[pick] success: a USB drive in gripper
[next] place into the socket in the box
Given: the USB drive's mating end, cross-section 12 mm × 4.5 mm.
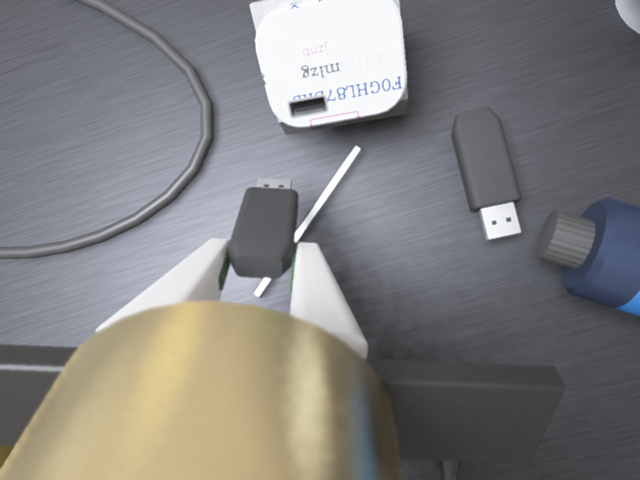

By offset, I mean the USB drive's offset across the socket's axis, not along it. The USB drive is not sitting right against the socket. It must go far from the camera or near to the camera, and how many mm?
Near to the camera, by 28 mm.
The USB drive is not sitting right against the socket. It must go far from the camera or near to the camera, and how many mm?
Near to the camera, by 28 mm.
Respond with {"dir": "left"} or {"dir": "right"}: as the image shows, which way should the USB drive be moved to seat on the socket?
{"dir": "right"}
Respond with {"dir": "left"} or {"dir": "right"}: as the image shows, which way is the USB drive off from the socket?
{"dir": "left"}
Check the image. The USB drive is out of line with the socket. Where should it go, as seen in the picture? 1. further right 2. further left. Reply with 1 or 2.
1
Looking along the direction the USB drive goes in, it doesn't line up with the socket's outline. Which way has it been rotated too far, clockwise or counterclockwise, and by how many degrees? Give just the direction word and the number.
clockwise 14
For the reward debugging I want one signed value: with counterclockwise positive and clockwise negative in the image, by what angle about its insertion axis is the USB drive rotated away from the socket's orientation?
-14°
